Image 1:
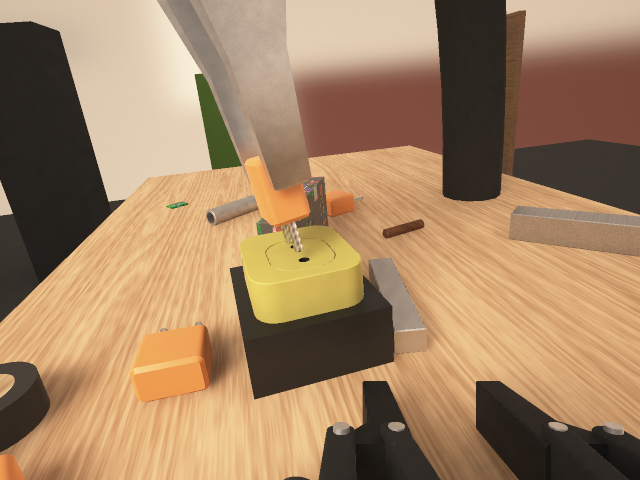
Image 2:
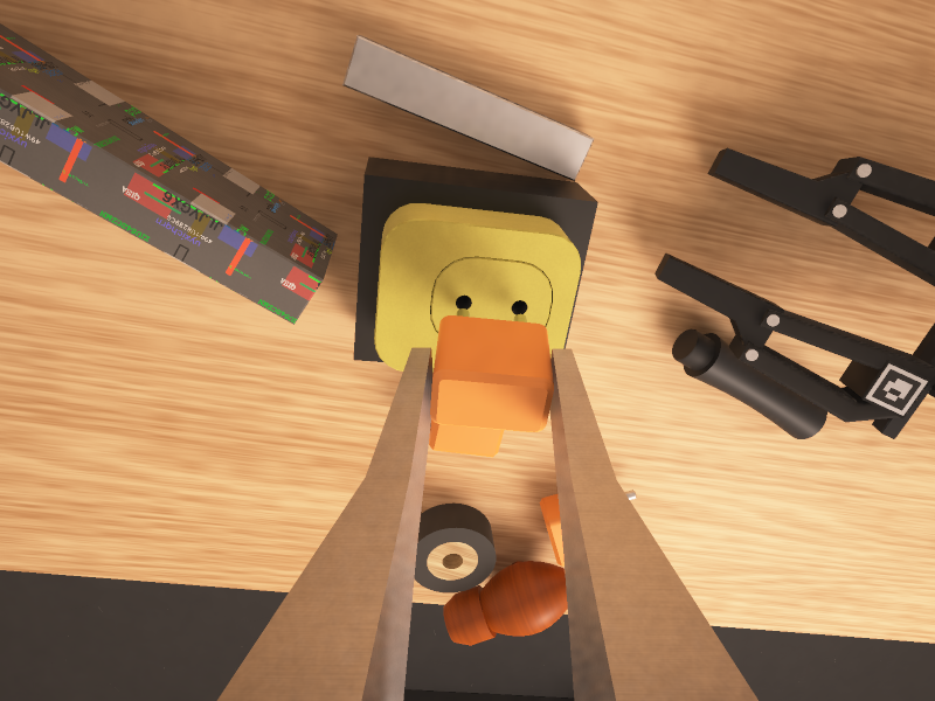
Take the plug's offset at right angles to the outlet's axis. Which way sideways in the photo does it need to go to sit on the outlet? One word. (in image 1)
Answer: right
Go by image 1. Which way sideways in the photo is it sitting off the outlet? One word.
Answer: left
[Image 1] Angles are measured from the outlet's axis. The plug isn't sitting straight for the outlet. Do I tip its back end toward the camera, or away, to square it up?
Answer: Toward
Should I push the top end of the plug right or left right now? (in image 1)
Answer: Right
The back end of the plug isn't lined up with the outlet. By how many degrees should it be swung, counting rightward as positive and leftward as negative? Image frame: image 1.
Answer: +10°
